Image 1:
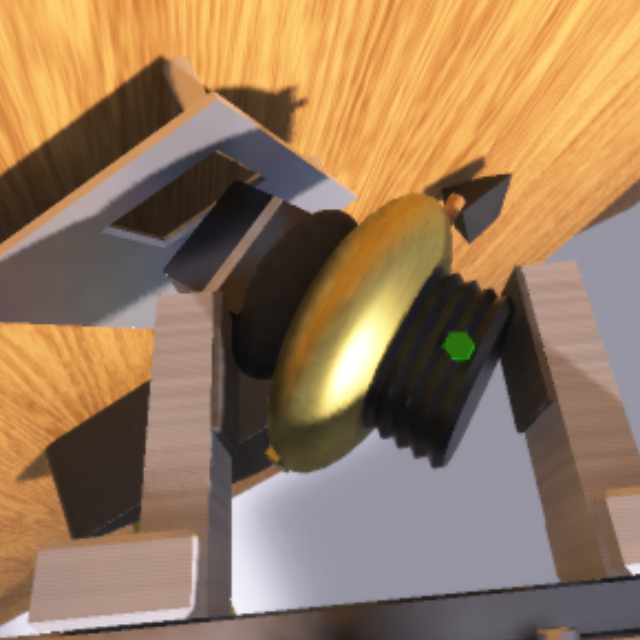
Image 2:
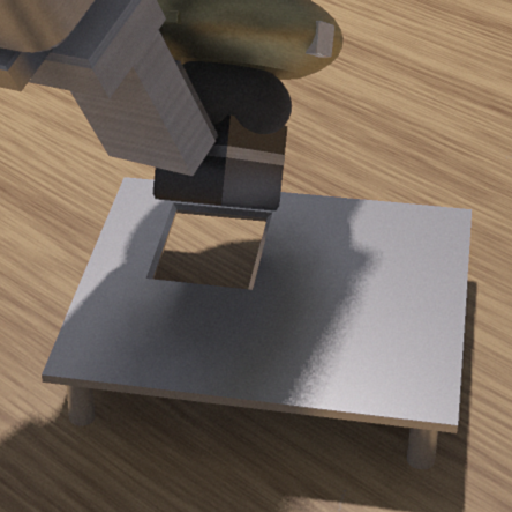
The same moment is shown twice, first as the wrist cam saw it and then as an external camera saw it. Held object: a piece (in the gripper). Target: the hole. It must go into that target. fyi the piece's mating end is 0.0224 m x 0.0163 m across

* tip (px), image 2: [216, 205]
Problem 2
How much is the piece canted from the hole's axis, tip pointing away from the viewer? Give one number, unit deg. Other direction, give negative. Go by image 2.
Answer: -34
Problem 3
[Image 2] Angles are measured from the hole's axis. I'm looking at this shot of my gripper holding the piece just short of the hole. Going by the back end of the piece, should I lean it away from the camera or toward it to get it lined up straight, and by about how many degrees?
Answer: Toward the camera, 34°
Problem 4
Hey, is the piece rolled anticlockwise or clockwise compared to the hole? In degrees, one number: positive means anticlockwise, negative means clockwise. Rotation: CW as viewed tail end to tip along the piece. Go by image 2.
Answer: -24
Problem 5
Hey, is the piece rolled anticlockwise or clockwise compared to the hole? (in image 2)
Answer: clockwise
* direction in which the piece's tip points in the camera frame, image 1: [-0.84, -0.36, 0.40]
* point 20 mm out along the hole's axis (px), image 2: [210, 161]
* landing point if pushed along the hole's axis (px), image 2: [216, 244]
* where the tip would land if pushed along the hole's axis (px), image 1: [192, 204]
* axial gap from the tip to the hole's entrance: 10 mm
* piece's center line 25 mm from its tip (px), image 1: [319, 300]
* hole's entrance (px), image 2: [211, 244]
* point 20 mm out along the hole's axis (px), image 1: [229, 291]
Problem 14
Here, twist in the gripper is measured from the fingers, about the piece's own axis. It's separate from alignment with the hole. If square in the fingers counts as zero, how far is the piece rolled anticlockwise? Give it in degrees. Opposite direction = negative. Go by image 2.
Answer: 11
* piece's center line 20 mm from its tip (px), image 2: [226, 105]
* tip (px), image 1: [211, 244]
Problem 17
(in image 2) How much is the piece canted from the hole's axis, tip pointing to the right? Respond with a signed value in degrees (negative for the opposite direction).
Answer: -6
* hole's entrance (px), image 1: [188, 203]
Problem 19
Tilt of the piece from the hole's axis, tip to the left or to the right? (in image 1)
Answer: left
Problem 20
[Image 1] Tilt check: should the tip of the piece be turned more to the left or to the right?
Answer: right
